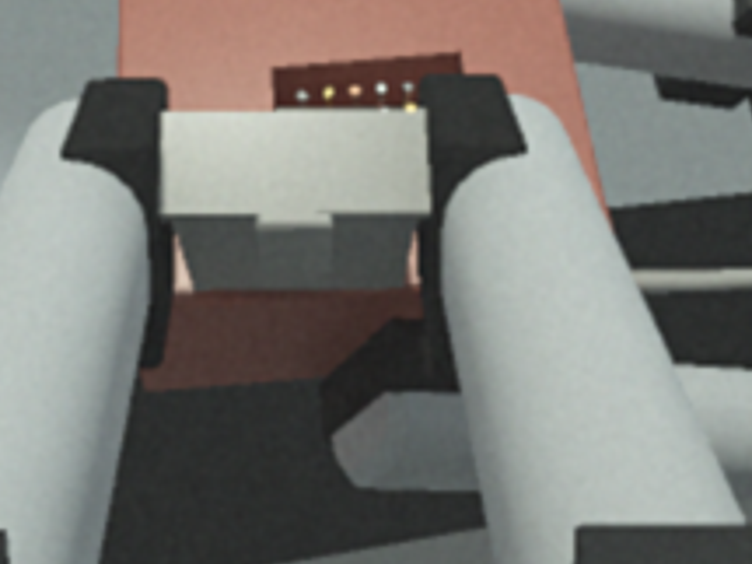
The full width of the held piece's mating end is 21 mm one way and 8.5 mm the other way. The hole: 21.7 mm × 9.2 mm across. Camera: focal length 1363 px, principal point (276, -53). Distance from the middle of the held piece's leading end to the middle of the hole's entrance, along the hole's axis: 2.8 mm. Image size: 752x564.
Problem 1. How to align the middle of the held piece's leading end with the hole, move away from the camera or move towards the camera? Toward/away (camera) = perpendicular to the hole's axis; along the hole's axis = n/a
away
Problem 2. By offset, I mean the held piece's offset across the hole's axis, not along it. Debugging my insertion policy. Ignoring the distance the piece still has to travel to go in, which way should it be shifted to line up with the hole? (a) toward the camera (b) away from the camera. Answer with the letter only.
b
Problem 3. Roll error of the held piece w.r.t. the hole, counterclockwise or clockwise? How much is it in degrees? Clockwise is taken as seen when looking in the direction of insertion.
4° clockwise
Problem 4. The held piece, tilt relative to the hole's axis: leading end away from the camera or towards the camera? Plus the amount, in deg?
8° away
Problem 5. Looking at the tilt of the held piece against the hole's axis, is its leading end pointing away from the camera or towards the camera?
away
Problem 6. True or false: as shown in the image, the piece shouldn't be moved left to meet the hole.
True
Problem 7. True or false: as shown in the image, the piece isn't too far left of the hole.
False
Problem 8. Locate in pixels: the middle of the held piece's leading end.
(297, 247)
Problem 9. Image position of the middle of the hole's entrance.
(369, 94)
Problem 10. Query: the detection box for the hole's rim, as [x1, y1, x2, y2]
[270, 51, 473, 138]
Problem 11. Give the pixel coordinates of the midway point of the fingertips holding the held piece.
(295, 180)
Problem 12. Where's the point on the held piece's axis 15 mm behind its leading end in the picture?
(295, 202)
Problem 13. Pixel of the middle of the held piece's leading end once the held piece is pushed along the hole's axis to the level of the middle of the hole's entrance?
(297, 258)
